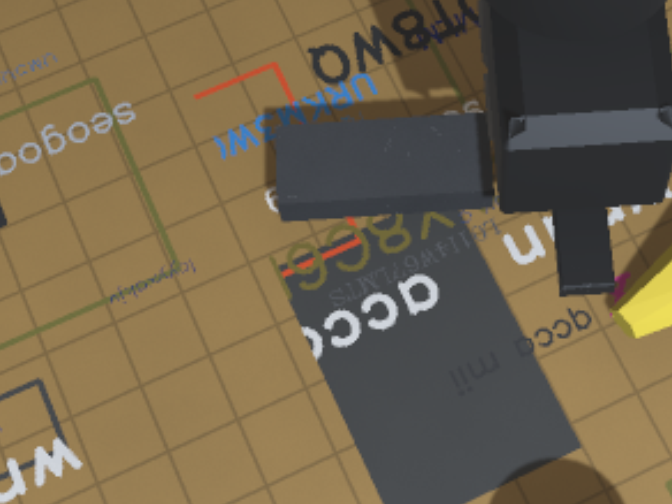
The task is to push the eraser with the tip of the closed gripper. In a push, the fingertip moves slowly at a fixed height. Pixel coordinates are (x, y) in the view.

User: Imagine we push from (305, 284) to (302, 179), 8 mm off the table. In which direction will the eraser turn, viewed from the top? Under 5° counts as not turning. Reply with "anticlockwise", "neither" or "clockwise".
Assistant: clockwise
